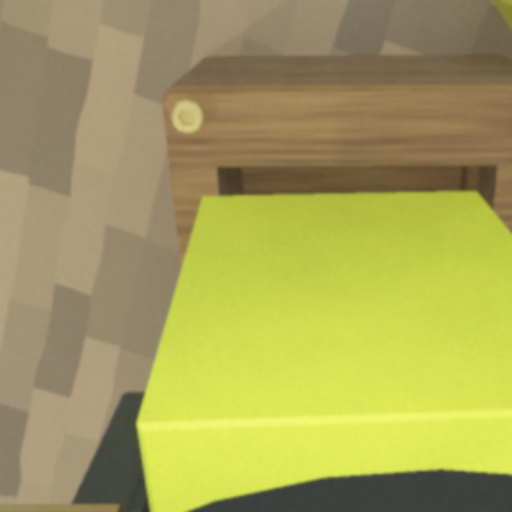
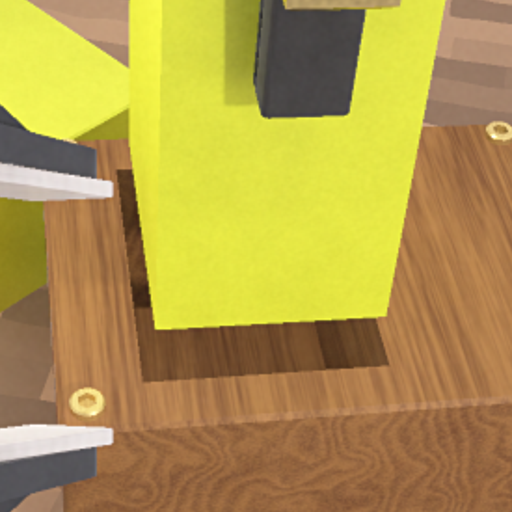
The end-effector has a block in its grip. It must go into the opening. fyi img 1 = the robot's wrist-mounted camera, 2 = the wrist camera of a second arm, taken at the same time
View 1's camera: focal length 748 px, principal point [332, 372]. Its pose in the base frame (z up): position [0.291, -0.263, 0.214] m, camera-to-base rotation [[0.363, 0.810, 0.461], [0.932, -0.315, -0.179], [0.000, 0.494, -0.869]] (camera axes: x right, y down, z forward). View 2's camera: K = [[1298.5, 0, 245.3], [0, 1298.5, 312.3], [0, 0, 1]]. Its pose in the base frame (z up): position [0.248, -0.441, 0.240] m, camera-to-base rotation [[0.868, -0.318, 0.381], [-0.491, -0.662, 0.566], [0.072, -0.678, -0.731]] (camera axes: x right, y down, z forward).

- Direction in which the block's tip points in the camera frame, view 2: [-0.06, 0.73, 0.69]
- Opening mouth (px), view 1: [356, 269]
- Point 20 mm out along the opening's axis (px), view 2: [251, 189]
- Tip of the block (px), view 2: [249, 228]
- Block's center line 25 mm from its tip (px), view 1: [350, 343]
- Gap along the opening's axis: 13 mm
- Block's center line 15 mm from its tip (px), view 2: [254, 167]
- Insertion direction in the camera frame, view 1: [0.00, -0.49, 0.87]

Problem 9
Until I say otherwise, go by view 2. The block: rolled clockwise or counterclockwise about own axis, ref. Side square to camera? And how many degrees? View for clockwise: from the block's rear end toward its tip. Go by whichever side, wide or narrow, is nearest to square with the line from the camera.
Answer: 12 degrees counterclockwise
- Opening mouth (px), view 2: [244, 261]

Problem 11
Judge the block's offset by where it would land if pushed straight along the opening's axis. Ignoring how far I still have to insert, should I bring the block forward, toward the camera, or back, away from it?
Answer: I should bring it back.
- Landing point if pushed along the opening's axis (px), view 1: [339, 267]
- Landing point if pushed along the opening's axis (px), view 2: [244, 275]
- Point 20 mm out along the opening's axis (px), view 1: [358, 305]

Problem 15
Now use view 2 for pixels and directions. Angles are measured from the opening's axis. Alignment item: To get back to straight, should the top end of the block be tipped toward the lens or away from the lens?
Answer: The top end should be tipped 4° toward the lens.

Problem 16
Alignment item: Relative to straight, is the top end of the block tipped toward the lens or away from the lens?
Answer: The top end is tipped 4° away from the lens.
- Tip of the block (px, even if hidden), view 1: [340, 290]

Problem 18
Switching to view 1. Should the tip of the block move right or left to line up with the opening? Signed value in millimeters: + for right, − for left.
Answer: 4

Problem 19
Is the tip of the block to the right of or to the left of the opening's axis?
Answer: Left
